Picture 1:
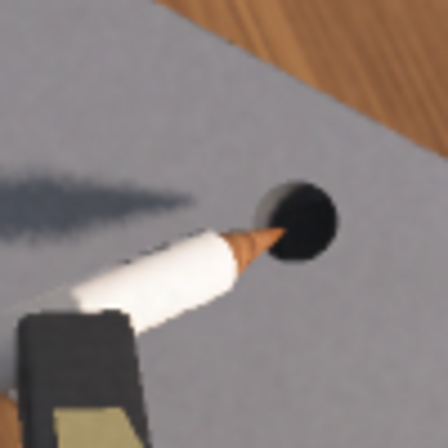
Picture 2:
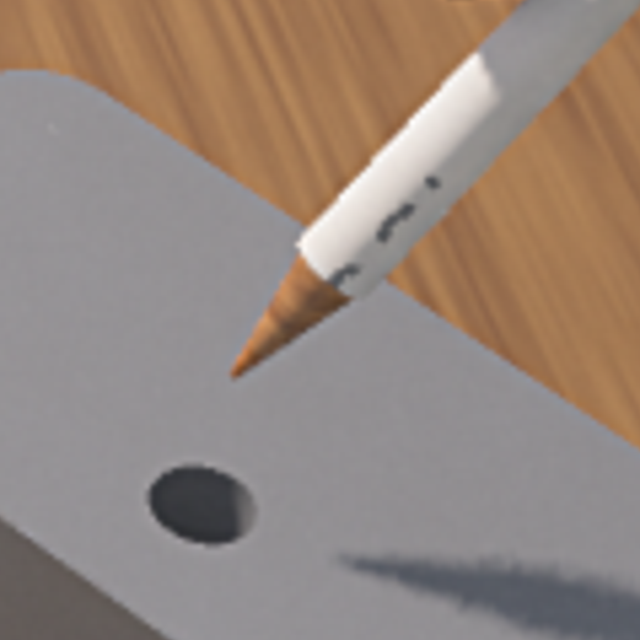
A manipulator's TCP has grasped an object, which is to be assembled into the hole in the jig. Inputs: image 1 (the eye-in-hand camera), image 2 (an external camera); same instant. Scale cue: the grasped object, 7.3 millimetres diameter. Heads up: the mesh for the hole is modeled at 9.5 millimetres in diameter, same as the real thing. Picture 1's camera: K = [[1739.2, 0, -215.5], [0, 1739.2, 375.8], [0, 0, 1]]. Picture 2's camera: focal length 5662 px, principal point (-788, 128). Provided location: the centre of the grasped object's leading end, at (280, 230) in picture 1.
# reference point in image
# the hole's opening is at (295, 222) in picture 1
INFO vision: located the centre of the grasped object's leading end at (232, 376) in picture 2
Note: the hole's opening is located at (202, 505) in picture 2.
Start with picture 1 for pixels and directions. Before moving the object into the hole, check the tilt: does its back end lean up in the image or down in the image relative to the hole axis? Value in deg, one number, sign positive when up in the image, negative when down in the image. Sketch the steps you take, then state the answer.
Leading end at (280, 230)
20 mm back along its center line: (163, 282)
If it were straight, that would be at (252, 212)
The difference has a component of 63.7 px down in the image
At about 9.94 px/mm, that's 63.7 / 9.94 = 6.4 mm
Its back end leans asin(6.4 / 20) = 19° that way, so its leading end points up in the image
Answer: -19
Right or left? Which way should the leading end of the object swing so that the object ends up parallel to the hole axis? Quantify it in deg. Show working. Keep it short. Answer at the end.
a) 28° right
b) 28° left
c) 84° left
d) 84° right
Leading end at (280, 230)
20 mm back along its center line: (163, 282)
If it were straight, that would be at (252, 212)
The difference has a component of 95.5 px left
At about 10.1 px/mm, that's 95.5 / 10.1 = 9.5 mm
Its back end leans asin(9.5 / 20) = 28° that way, so its leading end points right
Answer: b
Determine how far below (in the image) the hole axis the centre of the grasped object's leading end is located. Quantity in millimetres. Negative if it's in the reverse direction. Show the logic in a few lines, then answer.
Leading end at (280, 230), hole at (295, 222)
Gap along the axis ≈ 13.6 mm
Pushed straight in, it lands at (296, 241)
Its miss has a component of 19.6 px down in the image
Scale that way ≈ 8.59 px/mm
Offset = 19.6 / 8.59 = 2.3 mm
Answer: 2.3
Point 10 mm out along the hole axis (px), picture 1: (283, 213)
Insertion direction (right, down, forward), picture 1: [0.40, 0.01, 0.92]
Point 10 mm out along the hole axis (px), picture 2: (224, 424)
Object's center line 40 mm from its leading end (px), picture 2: (548, 39)
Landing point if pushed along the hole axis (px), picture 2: (203, 486)
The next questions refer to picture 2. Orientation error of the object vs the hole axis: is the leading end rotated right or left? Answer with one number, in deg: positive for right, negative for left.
-26
